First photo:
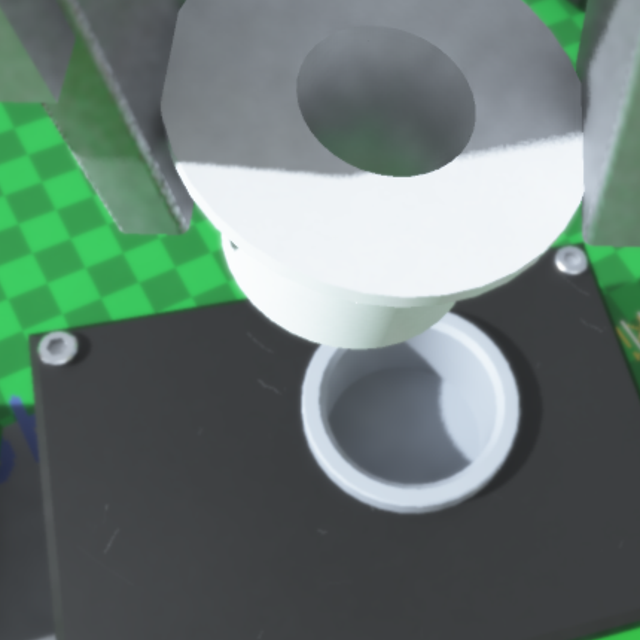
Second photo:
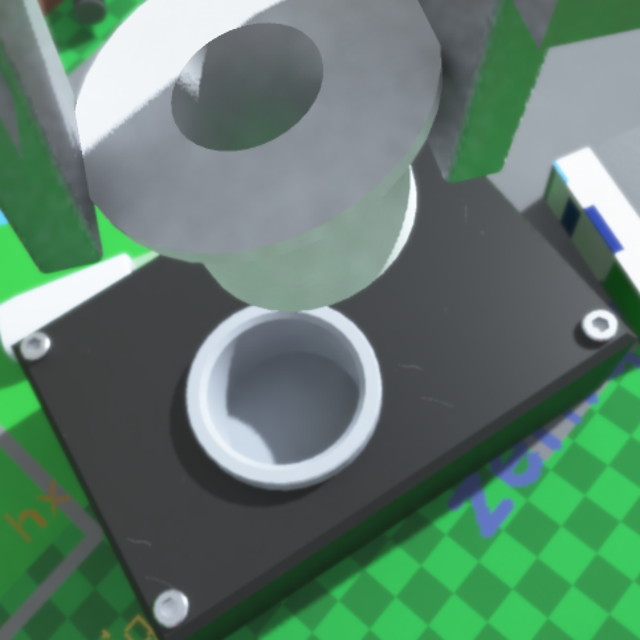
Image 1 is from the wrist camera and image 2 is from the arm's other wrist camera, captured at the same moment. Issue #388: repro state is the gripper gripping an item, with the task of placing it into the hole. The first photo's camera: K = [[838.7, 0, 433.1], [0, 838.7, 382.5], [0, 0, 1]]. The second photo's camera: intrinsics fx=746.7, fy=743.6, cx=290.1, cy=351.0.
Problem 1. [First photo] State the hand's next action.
Tilt the item's rear end 7 deg left and 2 deg away from the camera, pivoting on its lower end. Move the item 12 mm right and 3 mm away from the camera. Then guide it straight in.
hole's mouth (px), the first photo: x=412, y=399
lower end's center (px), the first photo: x=350, y=232
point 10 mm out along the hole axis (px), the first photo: x=418, y=375
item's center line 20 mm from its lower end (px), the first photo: x=381, y=124
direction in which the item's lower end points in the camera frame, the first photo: [-0.23, 0.34, 0.91]
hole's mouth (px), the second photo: x=281, y=387
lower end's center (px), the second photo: x=303, y=210
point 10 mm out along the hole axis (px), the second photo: x=272, y=369
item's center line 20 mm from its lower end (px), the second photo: x=256, y=108
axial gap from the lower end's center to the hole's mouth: 53 mm
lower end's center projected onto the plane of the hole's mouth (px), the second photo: x=338, y=358
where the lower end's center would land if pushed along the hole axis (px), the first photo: x=342, y=406
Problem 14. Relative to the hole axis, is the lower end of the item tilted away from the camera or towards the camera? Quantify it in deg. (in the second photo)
towards, 3 deg
